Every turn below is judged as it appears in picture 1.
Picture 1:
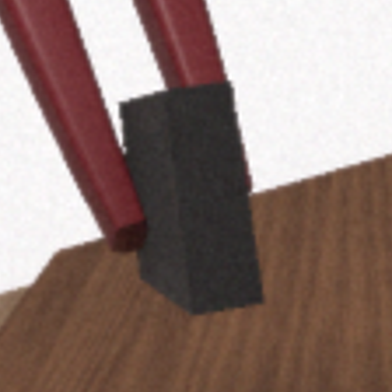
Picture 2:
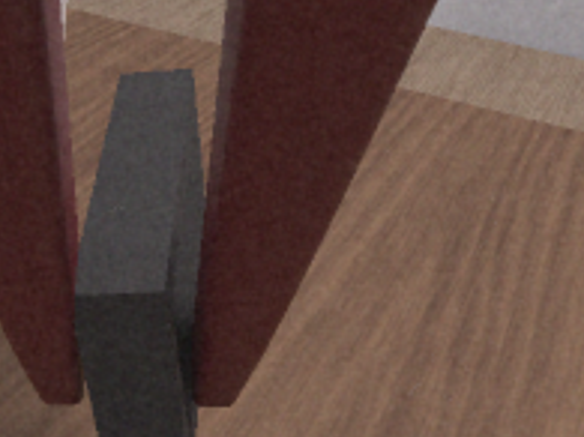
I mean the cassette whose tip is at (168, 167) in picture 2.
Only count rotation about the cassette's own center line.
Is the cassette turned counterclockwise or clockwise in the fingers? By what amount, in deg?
8° clockwise
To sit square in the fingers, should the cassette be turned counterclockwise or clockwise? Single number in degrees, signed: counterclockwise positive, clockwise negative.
+8
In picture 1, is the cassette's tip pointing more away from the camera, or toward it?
Toward
